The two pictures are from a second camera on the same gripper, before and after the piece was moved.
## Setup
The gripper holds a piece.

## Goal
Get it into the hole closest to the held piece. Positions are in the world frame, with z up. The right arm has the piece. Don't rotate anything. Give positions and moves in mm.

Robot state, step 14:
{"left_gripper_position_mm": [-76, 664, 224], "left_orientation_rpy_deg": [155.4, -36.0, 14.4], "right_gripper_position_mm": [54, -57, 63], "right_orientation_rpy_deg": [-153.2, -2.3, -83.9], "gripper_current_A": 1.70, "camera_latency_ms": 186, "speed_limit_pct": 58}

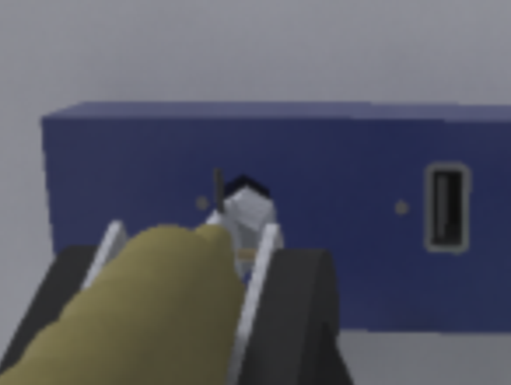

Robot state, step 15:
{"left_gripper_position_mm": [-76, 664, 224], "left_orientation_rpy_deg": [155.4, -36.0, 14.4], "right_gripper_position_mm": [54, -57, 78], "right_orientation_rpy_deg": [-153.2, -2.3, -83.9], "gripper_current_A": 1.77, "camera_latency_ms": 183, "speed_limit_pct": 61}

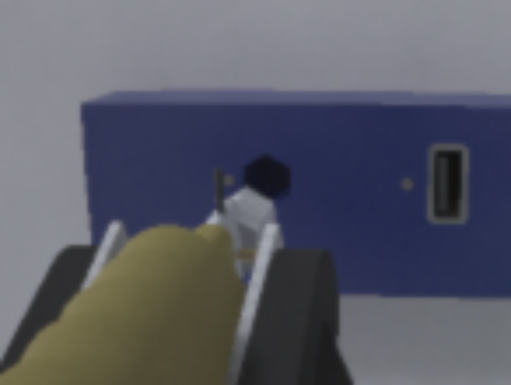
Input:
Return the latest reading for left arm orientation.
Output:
[155.4, -36.0, 14.4]
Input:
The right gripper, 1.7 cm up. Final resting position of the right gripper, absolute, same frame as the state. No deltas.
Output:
[54, -57, 95]
